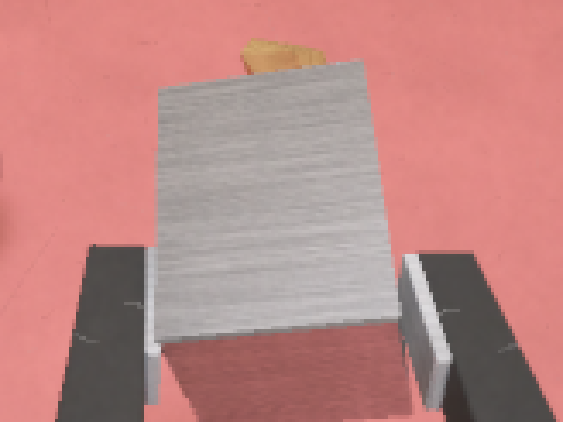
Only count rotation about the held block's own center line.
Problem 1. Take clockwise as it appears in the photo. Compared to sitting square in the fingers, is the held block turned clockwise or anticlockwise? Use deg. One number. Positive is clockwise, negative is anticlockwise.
-15
